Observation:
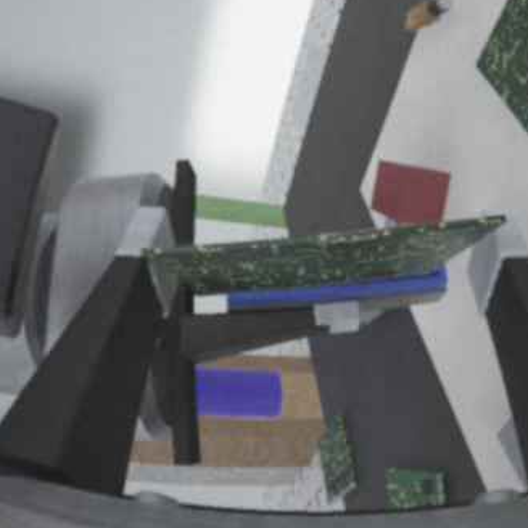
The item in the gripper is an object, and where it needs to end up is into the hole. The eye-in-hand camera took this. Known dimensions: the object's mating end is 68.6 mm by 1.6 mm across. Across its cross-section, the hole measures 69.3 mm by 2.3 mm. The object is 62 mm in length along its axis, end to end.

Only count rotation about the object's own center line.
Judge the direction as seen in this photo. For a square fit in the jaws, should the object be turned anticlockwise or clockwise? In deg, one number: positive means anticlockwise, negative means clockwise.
-6
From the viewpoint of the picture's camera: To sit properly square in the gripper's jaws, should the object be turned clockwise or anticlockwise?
clockwise
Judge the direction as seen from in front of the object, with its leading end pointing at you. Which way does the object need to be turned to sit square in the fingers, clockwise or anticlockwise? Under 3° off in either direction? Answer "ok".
anticlockwise
